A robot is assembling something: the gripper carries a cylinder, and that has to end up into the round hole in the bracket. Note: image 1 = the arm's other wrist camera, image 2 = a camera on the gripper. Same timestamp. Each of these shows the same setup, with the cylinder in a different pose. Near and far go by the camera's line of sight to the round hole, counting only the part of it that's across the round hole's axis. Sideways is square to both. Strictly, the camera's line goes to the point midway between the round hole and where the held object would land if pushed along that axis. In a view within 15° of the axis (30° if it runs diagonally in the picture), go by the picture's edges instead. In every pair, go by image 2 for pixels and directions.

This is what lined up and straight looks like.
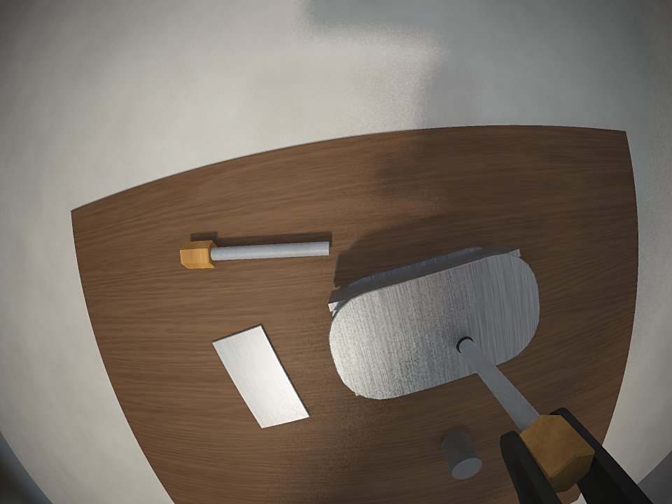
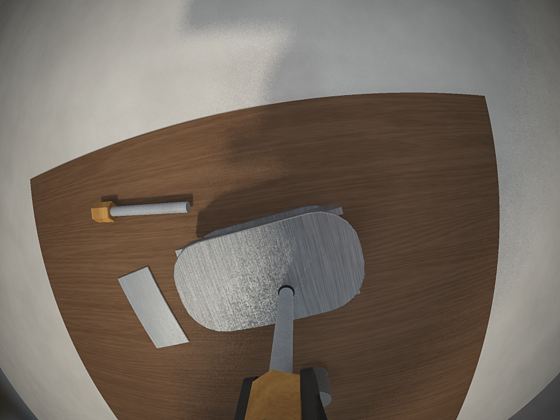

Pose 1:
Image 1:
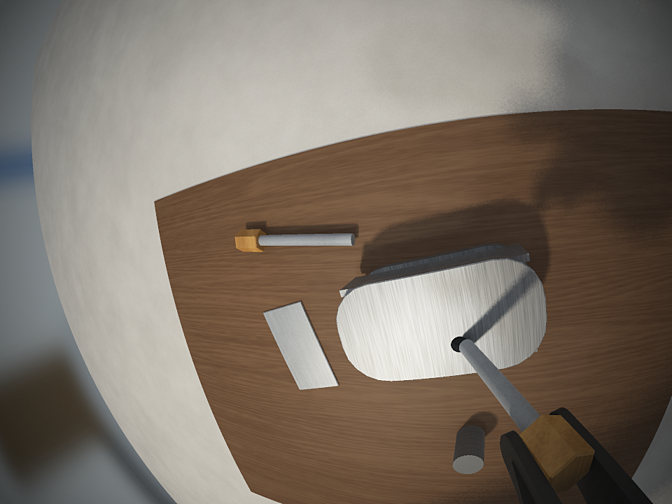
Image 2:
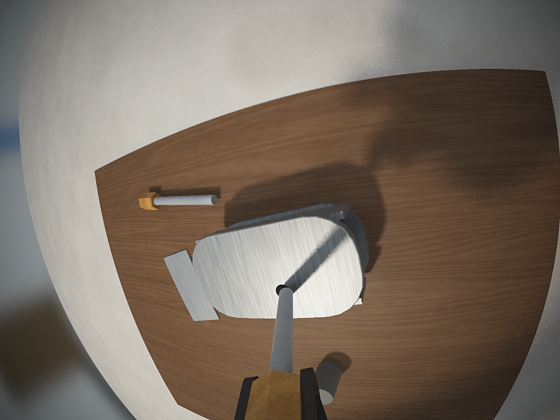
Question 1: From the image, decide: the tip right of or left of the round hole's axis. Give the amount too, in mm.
1.6 mm right
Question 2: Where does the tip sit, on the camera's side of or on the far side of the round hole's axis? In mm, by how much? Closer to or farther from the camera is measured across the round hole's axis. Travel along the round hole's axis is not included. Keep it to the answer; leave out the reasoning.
2.1 mm to the camera's side
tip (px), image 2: [286, 293]
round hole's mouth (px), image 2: [283, 291]

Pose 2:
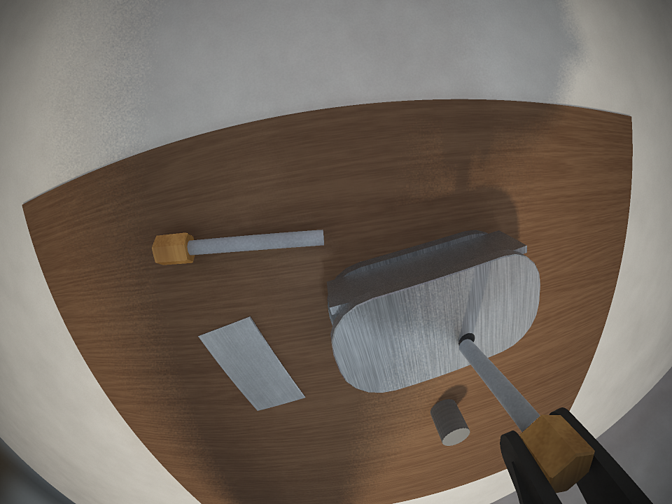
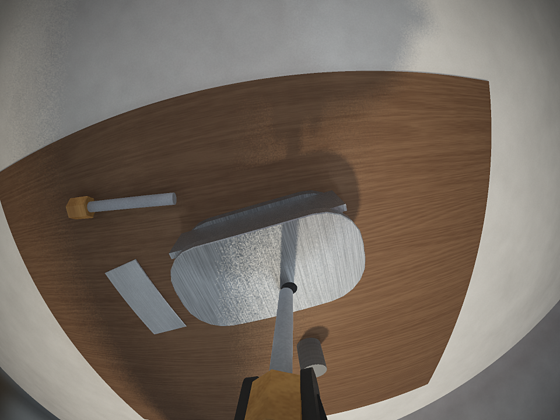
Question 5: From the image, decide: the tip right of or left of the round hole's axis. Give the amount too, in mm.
1.6 mm left
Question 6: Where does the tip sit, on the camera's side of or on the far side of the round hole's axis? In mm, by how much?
0.2 mm to the far side
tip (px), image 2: [286, 293]
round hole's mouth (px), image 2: [289, 288]
